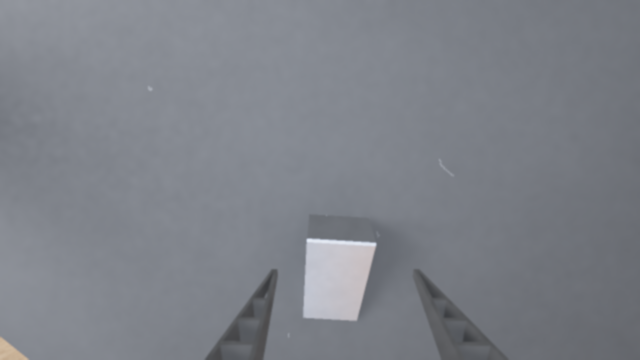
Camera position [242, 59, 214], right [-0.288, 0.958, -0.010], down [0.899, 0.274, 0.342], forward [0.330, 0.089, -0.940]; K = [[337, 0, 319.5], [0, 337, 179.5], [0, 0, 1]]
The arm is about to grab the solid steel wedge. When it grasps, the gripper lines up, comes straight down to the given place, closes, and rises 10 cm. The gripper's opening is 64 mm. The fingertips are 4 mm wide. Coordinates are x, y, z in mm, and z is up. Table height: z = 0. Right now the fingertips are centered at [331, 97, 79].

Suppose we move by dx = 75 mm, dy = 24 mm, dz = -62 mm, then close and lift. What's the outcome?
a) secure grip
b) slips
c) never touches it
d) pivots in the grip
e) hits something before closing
c

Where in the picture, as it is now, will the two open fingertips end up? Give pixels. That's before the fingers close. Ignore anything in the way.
[294, 312] and [383, 312]

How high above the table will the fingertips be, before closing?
17 mm

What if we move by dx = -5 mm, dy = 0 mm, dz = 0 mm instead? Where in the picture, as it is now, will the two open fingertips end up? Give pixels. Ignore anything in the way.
[280, 264] and [416, 264]

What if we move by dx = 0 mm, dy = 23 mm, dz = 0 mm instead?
[324, 284] and [457, 284]

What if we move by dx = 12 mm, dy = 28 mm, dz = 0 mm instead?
[327, 306] and [457, 306]

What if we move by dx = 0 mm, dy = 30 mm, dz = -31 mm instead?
[335, 253] and [448, 253]

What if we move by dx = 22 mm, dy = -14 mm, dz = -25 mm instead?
[249, 271] and [364, 271]

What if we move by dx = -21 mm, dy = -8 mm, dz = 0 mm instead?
[271, 231] and [413, 231]
